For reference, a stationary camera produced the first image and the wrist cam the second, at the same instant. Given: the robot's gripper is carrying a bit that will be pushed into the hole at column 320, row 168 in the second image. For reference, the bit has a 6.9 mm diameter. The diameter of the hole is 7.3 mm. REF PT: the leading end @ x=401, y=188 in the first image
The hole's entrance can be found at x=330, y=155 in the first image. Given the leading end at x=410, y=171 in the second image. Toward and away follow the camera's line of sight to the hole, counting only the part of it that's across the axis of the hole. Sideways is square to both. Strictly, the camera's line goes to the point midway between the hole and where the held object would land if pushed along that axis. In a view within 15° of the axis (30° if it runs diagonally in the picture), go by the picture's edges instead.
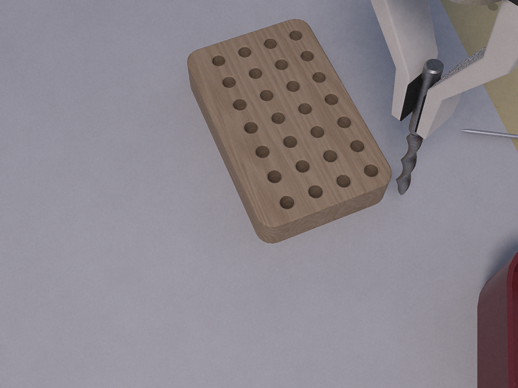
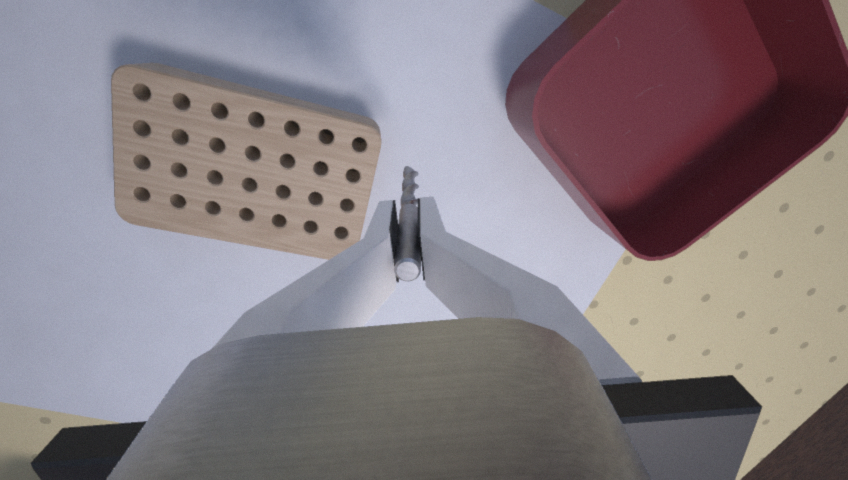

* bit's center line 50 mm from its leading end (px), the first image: x=417, y=128
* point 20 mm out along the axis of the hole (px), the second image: x=315, y=180
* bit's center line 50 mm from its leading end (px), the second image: x=409, y=213
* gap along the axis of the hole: 23.9 mm
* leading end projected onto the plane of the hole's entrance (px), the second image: x=406, y=158
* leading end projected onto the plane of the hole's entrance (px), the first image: x=391, y=209

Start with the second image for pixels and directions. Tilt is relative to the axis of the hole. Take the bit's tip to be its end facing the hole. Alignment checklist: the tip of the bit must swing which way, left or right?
left

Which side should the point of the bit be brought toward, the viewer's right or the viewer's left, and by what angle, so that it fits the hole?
The viewer's left, 5.4°

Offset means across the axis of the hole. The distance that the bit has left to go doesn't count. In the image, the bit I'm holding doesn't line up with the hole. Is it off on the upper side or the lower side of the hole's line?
upper

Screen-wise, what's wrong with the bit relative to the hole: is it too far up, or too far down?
It's too far up on the screen.

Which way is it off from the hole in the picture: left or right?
Right

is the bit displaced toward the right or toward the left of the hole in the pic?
toward the right

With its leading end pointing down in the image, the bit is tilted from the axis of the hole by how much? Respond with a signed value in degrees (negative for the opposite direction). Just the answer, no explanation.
-0.8
